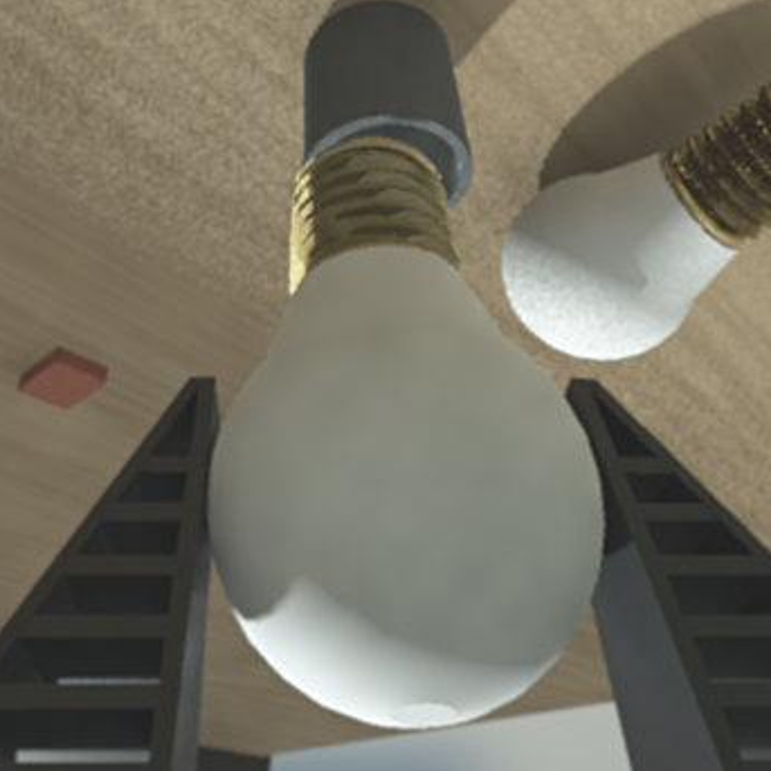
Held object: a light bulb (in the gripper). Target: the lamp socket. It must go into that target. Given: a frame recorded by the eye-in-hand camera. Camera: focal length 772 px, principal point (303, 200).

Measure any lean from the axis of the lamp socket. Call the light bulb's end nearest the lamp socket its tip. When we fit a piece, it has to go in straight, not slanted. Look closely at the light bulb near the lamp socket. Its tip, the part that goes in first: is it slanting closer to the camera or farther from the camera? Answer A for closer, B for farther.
B
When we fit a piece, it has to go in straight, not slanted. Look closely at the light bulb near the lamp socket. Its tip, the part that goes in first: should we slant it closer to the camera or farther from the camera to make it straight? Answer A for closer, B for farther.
A
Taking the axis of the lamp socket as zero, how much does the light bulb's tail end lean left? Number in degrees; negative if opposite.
-1
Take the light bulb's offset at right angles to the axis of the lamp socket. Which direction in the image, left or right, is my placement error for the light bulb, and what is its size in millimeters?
Left, 3.9 mm
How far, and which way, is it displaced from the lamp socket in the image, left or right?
3.9 mm left
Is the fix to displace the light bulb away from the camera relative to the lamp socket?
Yes
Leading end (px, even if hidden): (366, 194)
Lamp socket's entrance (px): (387, 178)
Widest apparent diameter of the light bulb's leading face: 140 px
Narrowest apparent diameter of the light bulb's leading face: 106 px
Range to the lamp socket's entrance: 14.6 cm
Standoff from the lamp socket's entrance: 12.4 mm
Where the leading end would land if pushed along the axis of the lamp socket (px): (363, 145)
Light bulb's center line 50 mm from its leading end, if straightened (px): (387, 484)
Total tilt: 6°
